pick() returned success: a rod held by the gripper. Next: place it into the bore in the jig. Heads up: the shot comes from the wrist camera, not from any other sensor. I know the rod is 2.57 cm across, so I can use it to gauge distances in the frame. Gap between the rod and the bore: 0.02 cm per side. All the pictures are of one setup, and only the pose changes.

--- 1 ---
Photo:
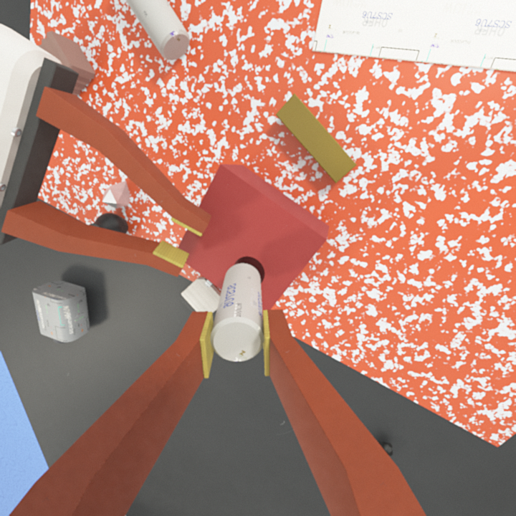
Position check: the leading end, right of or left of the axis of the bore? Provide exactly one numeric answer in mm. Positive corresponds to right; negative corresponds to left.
-0.1
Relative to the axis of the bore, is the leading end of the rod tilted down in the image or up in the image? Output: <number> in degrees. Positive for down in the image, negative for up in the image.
-1
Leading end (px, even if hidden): (242, 278)
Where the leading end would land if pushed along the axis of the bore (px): (248, 272)

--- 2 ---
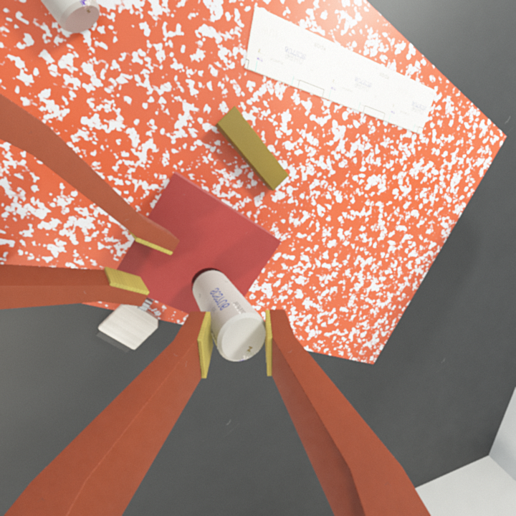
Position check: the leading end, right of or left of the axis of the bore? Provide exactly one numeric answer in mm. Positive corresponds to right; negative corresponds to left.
0.8
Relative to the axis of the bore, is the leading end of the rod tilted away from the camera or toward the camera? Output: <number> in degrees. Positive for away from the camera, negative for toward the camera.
3
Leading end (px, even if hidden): (210, 287)
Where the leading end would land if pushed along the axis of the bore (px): (209, 281)

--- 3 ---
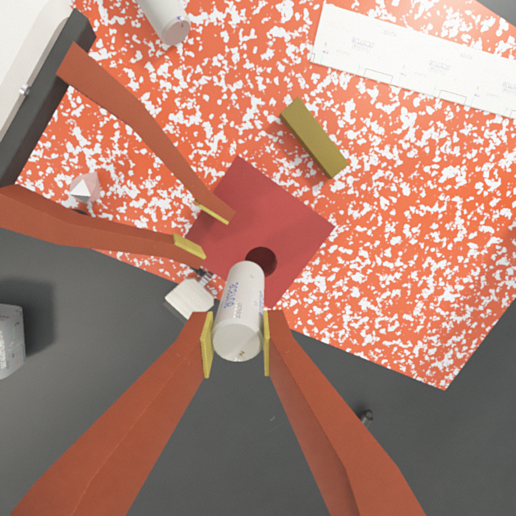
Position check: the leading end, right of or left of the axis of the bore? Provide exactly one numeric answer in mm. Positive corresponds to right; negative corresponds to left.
-11.0
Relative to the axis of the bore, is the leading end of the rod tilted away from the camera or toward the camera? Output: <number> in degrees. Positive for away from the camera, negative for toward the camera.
-6
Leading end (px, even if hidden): (246, 276)
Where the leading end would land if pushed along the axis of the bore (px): (247, 268)

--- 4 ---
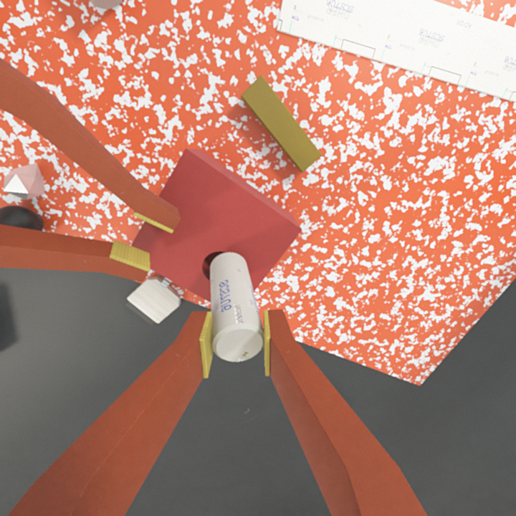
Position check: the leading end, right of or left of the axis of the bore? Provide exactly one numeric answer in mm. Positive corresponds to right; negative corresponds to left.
5.5
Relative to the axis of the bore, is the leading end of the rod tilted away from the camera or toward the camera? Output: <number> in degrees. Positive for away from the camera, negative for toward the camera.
-6
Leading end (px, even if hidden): (228, 266)
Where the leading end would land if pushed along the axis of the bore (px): (228, 265)

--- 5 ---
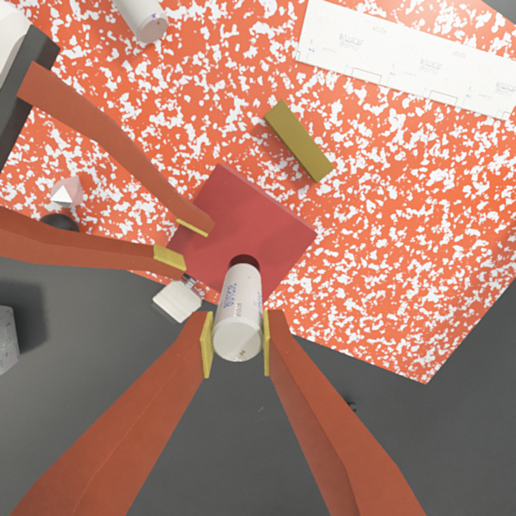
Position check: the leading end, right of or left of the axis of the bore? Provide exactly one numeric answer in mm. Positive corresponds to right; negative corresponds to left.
0.0
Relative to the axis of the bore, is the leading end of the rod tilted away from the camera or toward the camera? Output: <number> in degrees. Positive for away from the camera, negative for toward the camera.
0
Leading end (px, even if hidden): (243, 279)
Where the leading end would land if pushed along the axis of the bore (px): (244, 269)

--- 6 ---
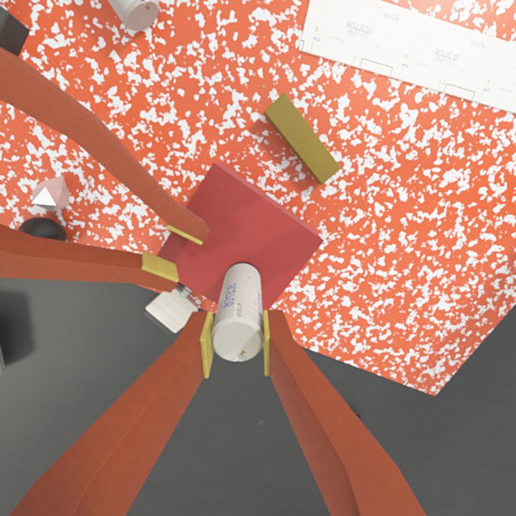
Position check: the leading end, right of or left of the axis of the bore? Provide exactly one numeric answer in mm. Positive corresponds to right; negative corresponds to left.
0.0
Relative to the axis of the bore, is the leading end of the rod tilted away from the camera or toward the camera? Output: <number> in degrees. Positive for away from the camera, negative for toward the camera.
0
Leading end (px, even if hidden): (242, 278)
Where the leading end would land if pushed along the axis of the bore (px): (242, 278)

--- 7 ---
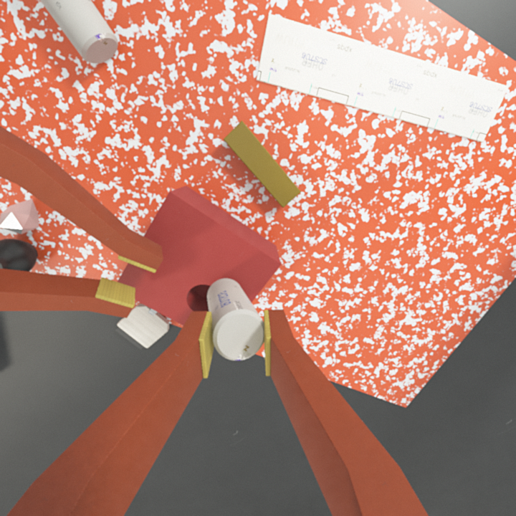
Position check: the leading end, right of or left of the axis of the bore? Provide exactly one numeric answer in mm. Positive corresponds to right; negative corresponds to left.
13.9
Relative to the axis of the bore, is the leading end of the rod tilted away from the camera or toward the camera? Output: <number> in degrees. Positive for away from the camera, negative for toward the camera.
15
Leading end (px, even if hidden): (224, 295)
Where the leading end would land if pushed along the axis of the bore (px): (225, 292)

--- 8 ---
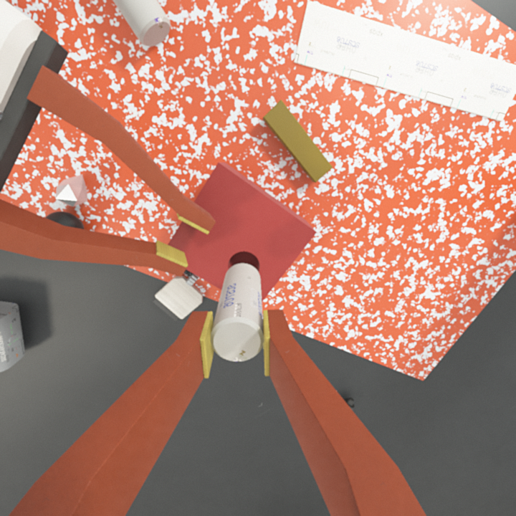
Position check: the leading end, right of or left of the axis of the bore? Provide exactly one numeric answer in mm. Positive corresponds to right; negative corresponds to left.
0.0
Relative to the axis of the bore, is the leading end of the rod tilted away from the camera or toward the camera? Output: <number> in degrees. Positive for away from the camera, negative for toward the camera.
0
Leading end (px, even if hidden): (242, 278)
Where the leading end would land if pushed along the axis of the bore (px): (243, 266)
